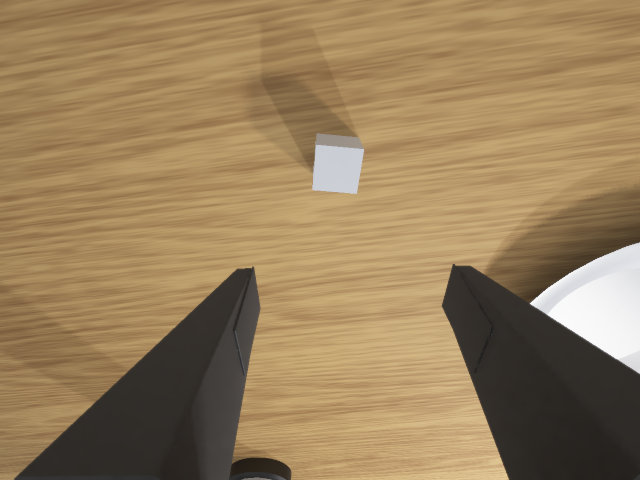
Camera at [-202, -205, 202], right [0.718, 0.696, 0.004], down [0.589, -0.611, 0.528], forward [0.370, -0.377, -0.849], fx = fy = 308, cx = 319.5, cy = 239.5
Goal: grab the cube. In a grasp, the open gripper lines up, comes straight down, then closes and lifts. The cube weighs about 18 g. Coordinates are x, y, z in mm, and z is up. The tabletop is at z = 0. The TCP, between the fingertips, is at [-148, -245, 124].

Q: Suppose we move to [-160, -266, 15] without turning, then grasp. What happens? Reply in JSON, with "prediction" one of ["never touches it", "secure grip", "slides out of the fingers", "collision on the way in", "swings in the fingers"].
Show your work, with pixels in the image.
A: Open fingertips: [250, 183] and [347, 182]
Their height above the table: 15 mm
Way in: a finger hits the cube at [349, 192].
Answer: {"prediction": "collision on the way in"}

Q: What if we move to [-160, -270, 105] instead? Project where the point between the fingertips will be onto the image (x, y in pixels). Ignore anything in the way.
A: [279, 272]

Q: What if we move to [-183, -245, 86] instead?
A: [280, 173]

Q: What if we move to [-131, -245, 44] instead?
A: [358, 209]

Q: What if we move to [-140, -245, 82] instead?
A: [354, 235]
